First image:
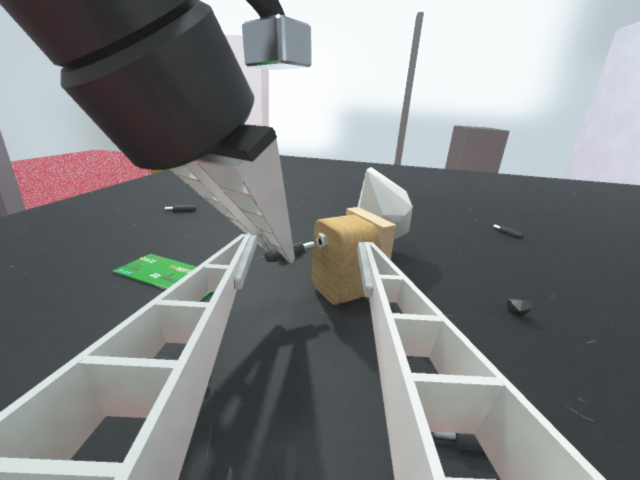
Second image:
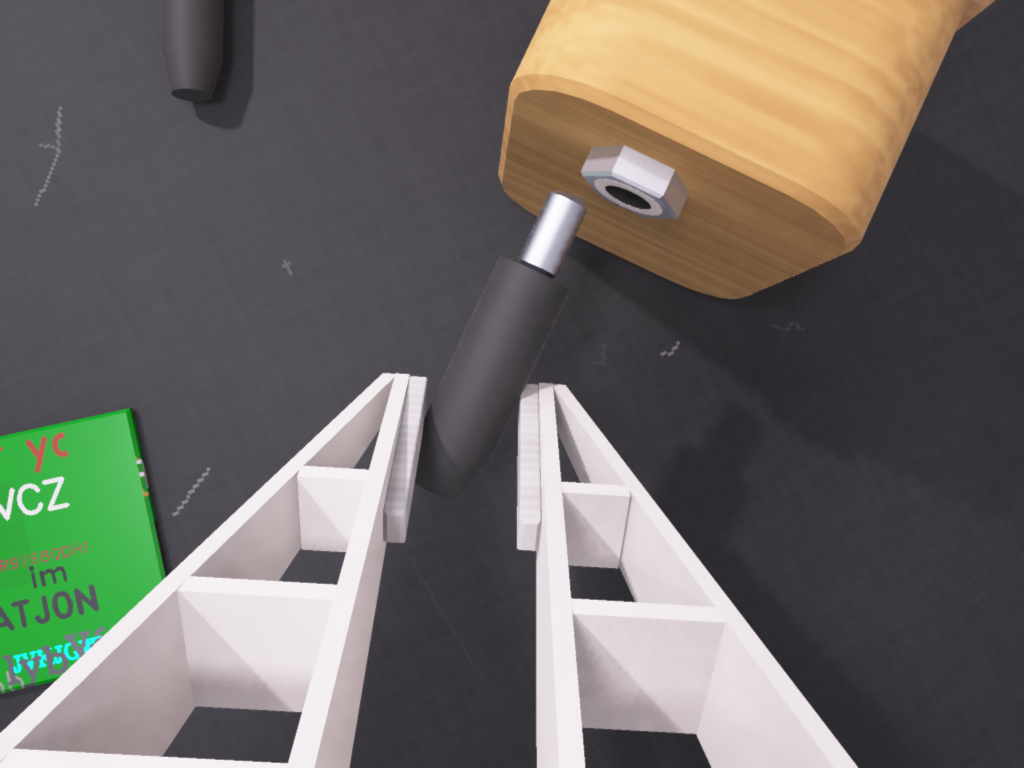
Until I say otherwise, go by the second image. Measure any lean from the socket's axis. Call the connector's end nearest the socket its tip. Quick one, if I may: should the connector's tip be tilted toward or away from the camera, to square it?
Away

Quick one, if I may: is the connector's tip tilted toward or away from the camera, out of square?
Toward

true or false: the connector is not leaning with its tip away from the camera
true

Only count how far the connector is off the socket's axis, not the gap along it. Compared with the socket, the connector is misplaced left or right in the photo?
Left

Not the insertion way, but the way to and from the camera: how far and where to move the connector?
5 mm closer to the camera

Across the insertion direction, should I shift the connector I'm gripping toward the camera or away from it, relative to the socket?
I should shift it toward the camera.

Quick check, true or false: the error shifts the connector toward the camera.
False
